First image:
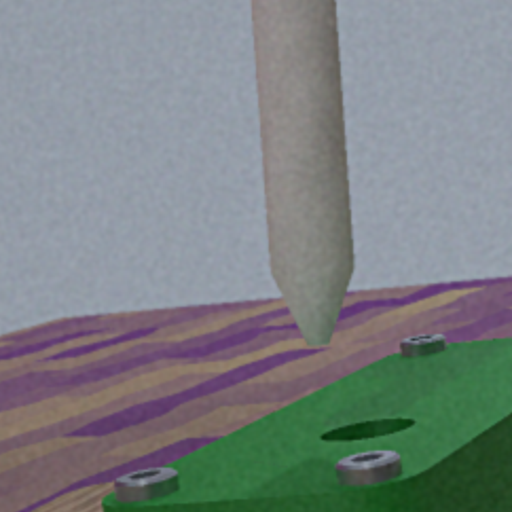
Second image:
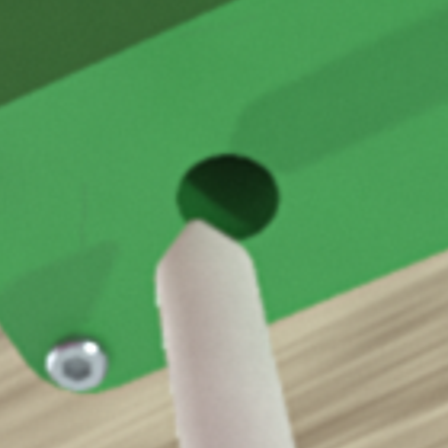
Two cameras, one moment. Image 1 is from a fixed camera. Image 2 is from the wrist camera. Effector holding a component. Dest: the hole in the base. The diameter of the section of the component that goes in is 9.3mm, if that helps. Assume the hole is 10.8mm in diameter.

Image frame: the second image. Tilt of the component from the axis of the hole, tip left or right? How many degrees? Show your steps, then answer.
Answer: Tip at (196, 231)
30 mm back along its center line: (230, 414)
If it were straight, that would be at (187, 419)
The difference has a component of 42.8 px right
At about 11.8 px/mm, that's 42.8 / 11.8 = 3.6 mm
Its tail end leans asin(3.6 / 30) = 7° that way, so its tip points left
=> 7 deg left
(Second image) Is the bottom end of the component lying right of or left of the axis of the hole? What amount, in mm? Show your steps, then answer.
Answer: Tip at (196, 231), hole at (228, 198)
Gap along the axis ≈ 10.3 mm
Pushed straight in, it lands at (198, 177)
Its miss has a component of 30.1 px left
Scale that way ≈ 9.67 px/mm
Offset = 30.1 / 9.67 = 3.1 mm
=> 3.1 mm left
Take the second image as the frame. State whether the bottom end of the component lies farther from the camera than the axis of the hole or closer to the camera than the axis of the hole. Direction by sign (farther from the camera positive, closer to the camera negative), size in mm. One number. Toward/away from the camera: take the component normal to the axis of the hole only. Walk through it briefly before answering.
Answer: The second image: tip at (196, 231), hole at (228, 198)
The first image: tip at (318, 345), hole at (368, 429)
Let g be the gap along the axis, d the offset away from the second image's camera, and s the offset to the right in the second image
s ≈ -3.1 mm
In the second image it looks 3.3 mm out along the axis: 0.52 g + 0.85 d + 0.01 s = 3.3
In the first image it looks 10.2 mm out along the axis: 0.98 g - 0.15 d + 0.1 s = 10.2
Solving: g = 10.4 mm, d = -2.4 mm
=> -2.4
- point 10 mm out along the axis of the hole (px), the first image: (353, 342)
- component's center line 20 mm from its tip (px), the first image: (305, 165)
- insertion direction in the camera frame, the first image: [0.14, 0.98, 0.14]
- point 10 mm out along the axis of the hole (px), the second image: (227, 250)
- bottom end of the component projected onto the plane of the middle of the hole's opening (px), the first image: (333, 435)
